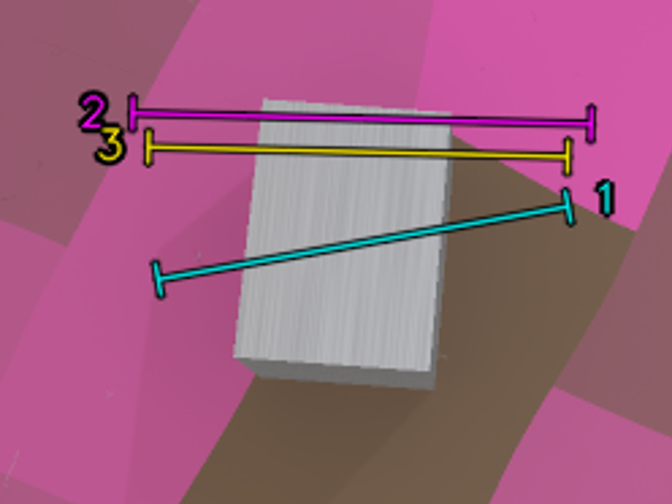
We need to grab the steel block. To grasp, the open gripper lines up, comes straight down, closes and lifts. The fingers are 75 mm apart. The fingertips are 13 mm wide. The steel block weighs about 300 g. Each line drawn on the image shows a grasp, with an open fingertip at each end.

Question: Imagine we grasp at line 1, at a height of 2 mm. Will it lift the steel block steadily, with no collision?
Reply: Yes.
